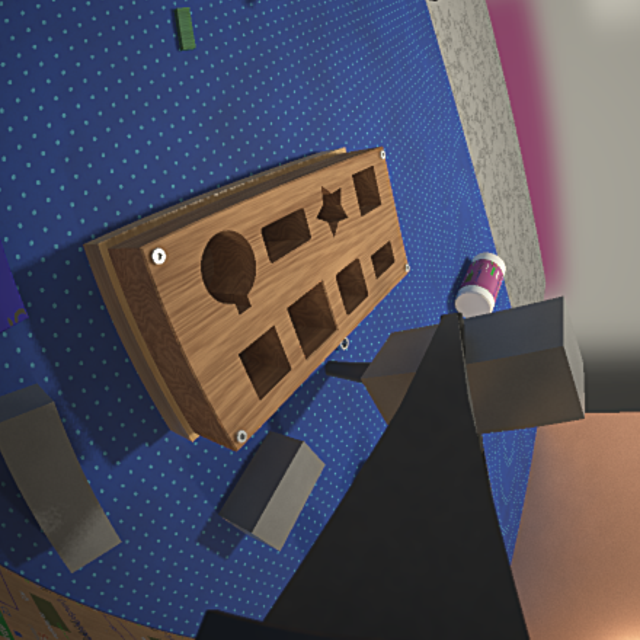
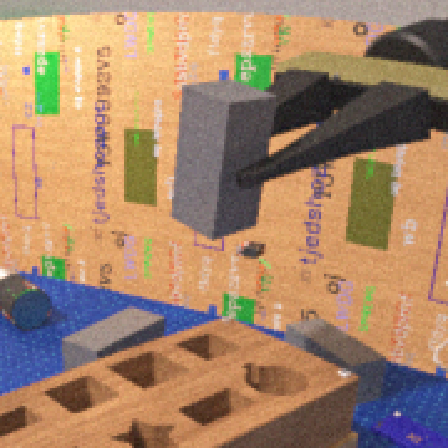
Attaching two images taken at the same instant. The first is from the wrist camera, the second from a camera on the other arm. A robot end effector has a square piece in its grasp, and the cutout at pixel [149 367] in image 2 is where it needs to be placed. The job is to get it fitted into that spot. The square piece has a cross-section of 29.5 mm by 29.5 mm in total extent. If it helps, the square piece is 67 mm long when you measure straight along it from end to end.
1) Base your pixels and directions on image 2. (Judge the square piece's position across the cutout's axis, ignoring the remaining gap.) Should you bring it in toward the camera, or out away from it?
In toward the camera
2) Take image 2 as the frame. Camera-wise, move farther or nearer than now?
Nearer
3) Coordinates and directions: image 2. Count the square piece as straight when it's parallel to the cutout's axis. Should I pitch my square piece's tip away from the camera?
No.
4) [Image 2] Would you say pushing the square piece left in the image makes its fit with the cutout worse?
No
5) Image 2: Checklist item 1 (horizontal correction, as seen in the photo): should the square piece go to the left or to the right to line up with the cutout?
Left
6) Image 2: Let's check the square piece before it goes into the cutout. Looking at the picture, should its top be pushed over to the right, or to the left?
Left
